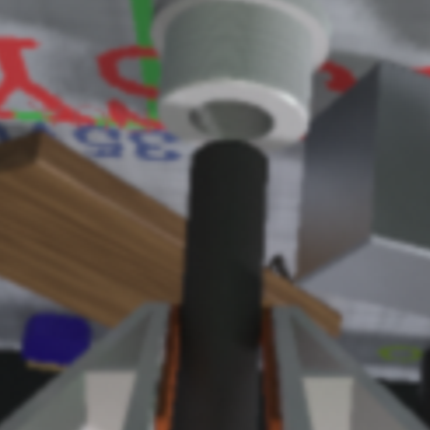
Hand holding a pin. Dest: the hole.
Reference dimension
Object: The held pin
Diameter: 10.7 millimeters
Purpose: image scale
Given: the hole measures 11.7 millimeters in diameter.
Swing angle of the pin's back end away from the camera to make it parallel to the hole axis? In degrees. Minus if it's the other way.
0
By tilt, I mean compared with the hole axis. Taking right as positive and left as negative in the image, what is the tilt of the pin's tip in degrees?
-2°
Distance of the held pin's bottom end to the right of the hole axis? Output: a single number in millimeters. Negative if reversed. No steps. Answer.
0.2
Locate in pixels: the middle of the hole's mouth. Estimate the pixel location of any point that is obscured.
(232, 121)
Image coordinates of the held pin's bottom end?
(230, 154)
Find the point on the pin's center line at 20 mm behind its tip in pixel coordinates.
(222, 292)
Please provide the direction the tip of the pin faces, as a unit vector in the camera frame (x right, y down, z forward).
[0.05, -0.96, 0.28]
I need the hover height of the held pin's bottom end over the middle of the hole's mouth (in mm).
3.6
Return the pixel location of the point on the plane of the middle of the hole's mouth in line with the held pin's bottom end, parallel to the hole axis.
(232, 130)
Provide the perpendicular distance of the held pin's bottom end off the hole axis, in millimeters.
2.7
